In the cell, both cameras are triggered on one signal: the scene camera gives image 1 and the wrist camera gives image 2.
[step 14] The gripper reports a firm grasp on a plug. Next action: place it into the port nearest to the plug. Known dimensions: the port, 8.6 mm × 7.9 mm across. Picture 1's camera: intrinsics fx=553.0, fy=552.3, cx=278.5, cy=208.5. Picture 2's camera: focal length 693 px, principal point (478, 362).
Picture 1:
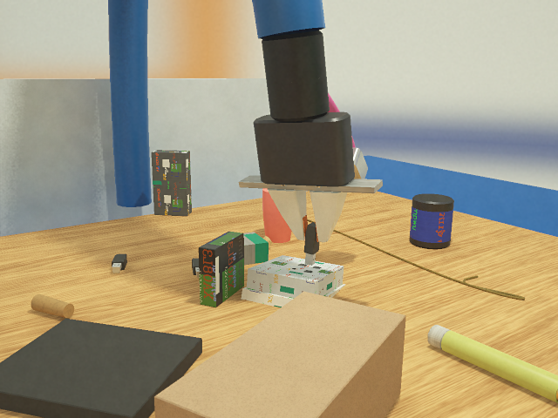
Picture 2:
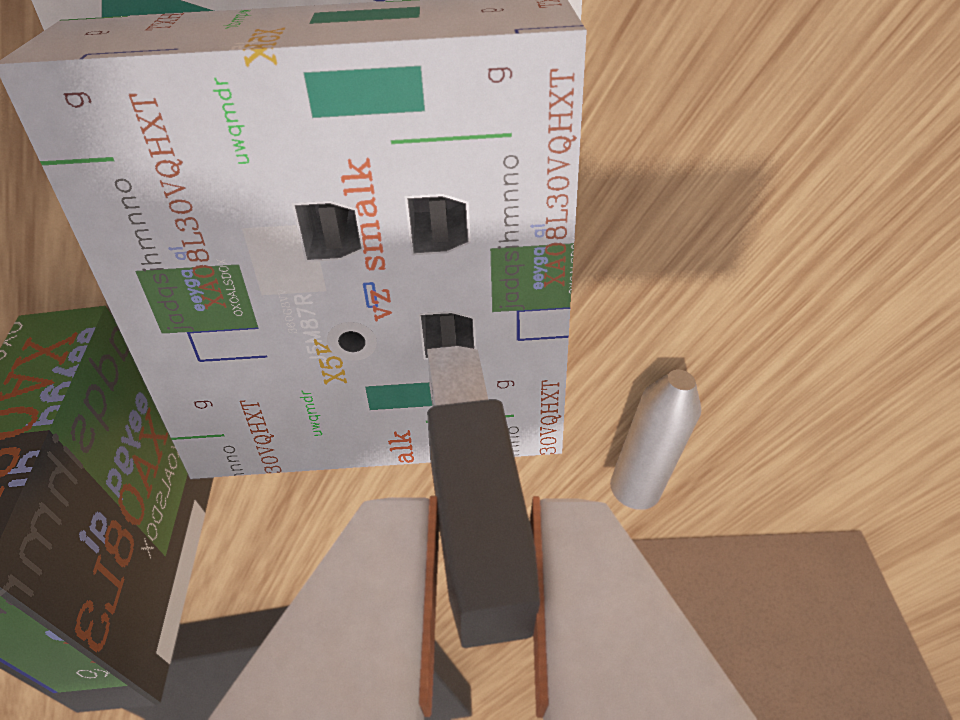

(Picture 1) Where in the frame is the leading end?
(310, 263)
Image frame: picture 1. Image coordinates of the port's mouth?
(308, 271)
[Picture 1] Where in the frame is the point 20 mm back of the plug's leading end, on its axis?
(312, 243)
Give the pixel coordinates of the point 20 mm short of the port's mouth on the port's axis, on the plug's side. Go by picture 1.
(310, 250)
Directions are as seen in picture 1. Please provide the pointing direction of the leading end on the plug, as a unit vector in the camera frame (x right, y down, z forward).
[-0.08, 0.95, 0.32]
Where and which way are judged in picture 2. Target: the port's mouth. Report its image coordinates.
(448, 335)
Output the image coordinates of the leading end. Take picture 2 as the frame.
(452, 363)
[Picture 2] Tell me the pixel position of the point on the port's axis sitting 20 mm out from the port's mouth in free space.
(451, 426)
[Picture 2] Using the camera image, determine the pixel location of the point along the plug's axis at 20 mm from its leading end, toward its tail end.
(473, 479)
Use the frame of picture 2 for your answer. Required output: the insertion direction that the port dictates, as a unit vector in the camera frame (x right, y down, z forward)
[-0.06, -0.65, 0.76]
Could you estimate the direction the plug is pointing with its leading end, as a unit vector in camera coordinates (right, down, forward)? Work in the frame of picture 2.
[-0.16, -0.74, 0.65]
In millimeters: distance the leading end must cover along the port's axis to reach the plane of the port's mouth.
7.7 mm
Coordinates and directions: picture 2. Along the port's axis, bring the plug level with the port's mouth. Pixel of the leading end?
(451, 331)
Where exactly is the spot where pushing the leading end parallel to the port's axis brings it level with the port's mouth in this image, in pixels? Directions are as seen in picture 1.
(309, 271)
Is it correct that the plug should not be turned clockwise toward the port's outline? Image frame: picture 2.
Yes
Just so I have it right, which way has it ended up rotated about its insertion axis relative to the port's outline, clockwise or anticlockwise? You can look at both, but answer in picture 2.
Clockwise
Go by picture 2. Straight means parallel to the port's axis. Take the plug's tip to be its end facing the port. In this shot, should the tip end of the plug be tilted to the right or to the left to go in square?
It should be tilted to the right.
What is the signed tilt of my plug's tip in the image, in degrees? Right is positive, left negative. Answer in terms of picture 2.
-6°
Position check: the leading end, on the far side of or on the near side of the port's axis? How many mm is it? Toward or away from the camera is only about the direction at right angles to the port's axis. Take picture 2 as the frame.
0.7 mm to the near side
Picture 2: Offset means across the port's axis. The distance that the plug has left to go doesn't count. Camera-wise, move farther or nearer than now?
Farther
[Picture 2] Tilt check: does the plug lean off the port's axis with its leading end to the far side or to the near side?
near side
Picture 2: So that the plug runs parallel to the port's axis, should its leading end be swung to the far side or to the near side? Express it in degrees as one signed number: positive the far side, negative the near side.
9
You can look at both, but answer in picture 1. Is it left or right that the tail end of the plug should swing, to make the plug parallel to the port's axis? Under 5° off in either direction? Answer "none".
none
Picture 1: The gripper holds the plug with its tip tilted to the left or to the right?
The tip is tilted to the left.
